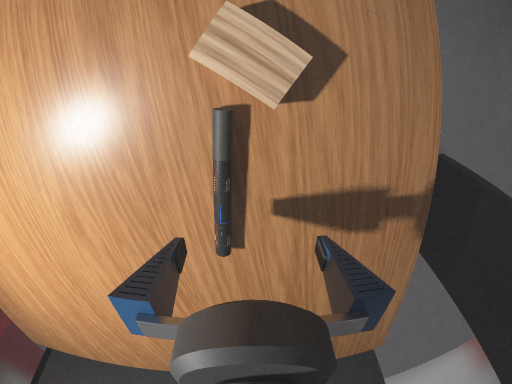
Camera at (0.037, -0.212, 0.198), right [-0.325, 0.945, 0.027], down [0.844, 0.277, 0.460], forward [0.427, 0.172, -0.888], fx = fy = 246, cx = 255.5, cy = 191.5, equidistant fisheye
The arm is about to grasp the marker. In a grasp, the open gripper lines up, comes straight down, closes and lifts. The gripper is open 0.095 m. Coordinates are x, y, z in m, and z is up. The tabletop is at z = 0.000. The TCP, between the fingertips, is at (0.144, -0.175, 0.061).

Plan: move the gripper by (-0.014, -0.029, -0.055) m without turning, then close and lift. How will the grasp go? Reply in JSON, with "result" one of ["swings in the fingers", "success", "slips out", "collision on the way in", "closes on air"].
{"result": "success"}

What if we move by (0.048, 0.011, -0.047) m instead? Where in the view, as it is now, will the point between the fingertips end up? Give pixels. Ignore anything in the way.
(245, 253)

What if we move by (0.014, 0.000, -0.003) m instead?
(245, 256)

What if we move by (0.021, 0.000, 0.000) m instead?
(242, 265)

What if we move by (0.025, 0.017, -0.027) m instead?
(259, 251)
